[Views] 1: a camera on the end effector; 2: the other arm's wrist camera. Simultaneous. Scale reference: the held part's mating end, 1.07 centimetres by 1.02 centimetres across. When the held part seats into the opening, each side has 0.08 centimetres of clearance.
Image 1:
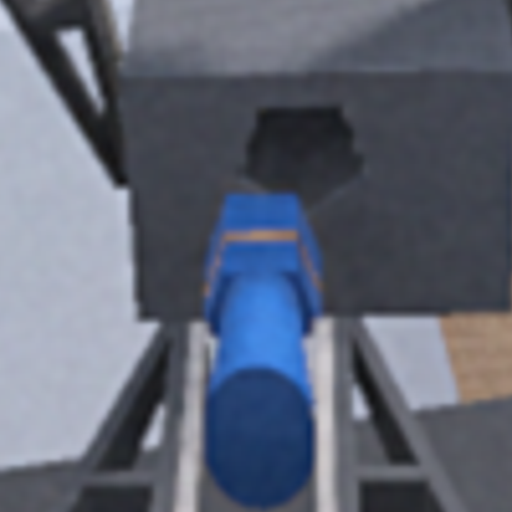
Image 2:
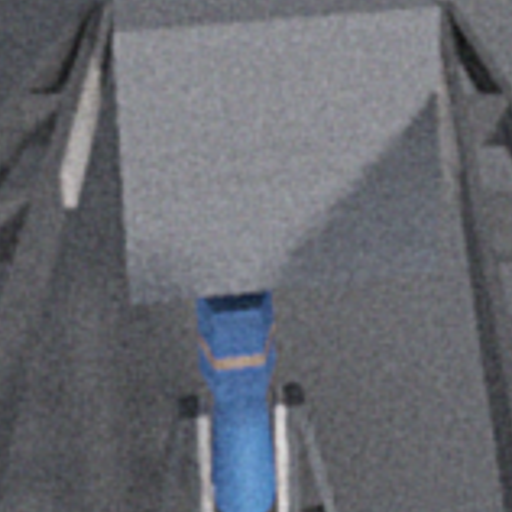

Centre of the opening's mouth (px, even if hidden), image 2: (263, 245)
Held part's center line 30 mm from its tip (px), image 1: (260, 423)
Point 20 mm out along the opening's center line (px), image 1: (303, 261)
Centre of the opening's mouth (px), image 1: (302, 157)
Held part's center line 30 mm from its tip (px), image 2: (242, 468)
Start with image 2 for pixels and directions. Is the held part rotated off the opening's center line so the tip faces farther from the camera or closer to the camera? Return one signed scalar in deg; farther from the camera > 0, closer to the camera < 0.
-1
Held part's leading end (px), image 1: (262, 233)
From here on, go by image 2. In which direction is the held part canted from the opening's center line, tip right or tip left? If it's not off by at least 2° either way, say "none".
none
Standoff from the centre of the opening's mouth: 9 mm
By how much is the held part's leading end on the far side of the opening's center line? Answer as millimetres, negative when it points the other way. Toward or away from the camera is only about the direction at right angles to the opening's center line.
3
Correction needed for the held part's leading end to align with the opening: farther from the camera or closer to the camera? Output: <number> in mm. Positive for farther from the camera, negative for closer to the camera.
-3
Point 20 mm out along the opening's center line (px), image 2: (268, 372)
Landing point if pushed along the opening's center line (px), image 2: (232, 234)
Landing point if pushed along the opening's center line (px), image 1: (264, 188)
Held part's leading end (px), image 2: (234, 290)
